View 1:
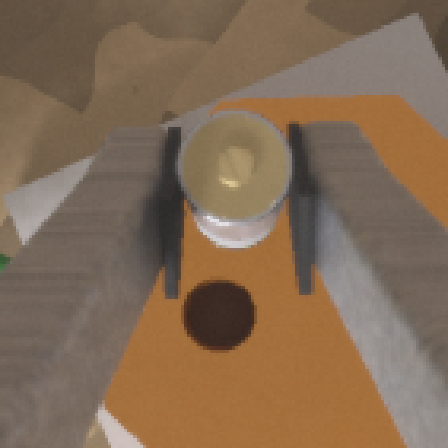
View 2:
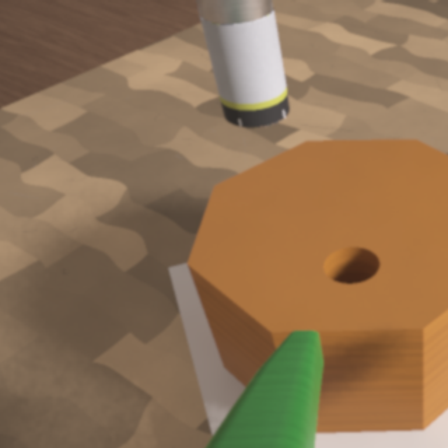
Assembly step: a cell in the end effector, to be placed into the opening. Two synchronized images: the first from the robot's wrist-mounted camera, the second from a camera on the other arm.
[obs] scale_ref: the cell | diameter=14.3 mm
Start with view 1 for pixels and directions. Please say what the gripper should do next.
Move the cell 4 mm left and 18 mm toward the bottom of the picture. Then guide it straight in.
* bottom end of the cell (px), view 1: [236, 206]
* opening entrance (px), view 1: [219, 314]
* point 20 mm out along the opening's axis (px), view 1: [216, 314]
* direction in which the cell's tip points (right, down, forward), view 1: [0.03, 0.12, 0.99]
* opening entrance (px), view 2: [351, 264]
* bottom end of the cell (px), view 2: [257, 113]
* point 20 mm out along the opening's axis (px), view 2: [345, 201]
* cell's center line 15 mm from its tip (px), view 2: [243, 44]
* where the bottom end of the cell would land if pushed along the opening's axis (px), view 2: [286, 255]
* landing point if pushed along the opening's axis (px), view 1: [238, 226]
